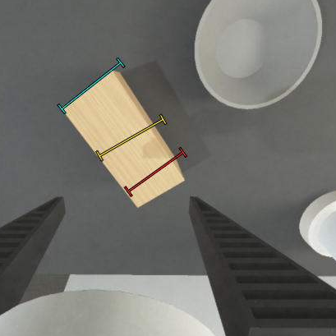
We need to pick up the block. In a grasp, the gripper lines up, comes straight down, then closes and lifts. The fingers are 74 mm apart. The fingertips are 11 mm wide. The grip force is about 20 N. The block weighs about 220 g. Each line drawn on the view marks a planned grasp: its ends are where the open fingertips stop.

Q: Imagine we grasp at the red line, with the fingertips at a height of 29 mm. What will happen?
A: It's held firmly, and lifts cleanly.
